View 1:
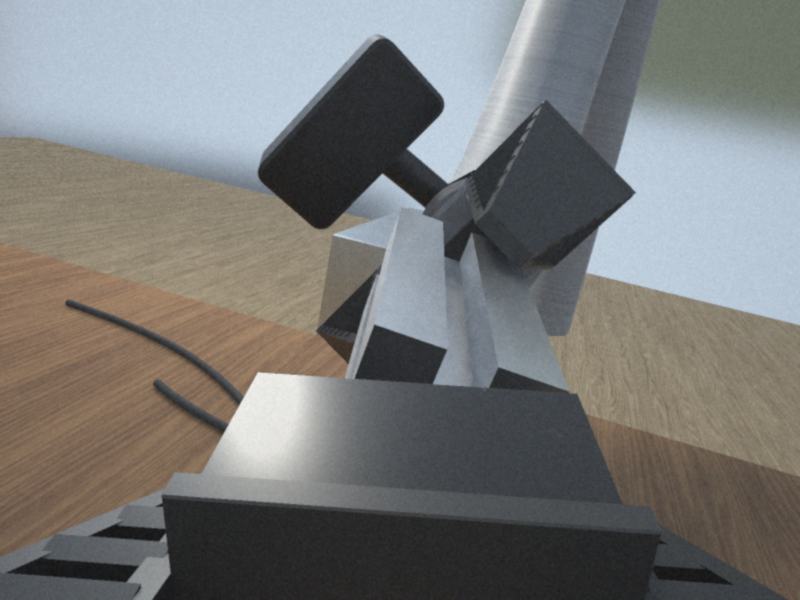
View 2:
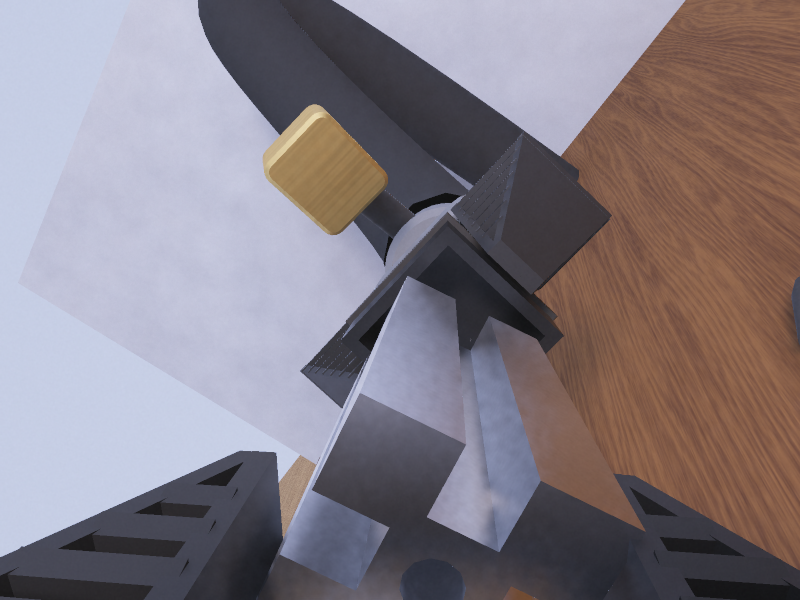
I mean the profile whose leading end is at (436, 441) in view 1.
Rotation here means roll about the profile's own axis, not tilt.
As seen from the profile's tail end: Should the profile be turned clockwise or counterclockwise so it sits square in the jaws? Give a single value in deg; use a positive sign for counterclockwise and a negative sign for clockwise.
24

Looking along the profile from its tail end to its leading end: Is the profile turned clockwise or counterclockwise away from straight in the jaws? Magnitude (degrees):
24 degrees clockwise

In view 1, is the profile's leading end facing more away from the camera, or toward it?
Toward

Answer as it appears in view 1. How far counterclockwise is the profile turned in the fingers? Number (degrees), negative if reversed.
24
